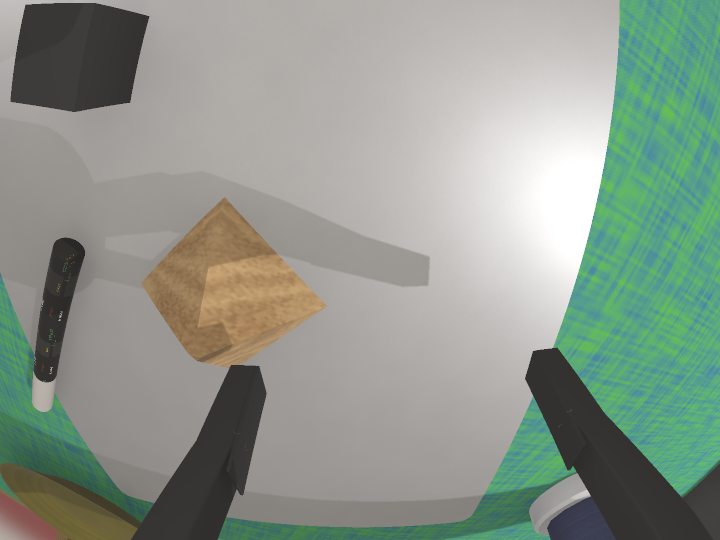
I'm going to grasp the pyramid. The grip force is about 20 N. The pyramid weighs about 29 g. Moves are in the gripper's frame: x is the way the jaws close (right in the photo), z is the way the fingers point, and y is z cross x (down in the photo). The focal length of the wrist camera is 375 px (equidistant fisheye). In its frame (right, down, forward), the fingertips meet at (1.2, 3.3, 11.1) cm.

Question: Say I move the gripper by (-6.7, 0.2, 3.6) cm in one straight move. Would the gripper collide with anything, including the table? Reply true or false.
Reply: true

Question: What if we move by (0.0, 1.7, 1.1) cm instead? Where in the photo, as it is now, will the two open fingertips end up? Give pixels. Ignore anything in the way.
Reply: (278, 392) and (508, 379)

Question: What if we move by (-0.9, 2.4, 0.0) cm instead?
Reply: (251, 426) and (489, 416)

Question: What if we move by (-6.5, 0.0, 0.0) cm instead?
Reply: (101, 370) and (327, 379)

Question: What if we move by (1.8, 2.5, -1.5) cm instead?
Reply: (326, 465) and (571, 438)

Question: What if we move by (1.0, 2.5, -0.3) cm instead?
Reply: (304, 436) and (539, 417)

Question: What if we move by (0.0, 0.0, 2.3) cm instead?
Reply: (275, 336) and (506, 325)

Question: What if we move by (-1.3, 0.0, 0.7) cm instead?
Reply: (229, 365) and (486, 356)
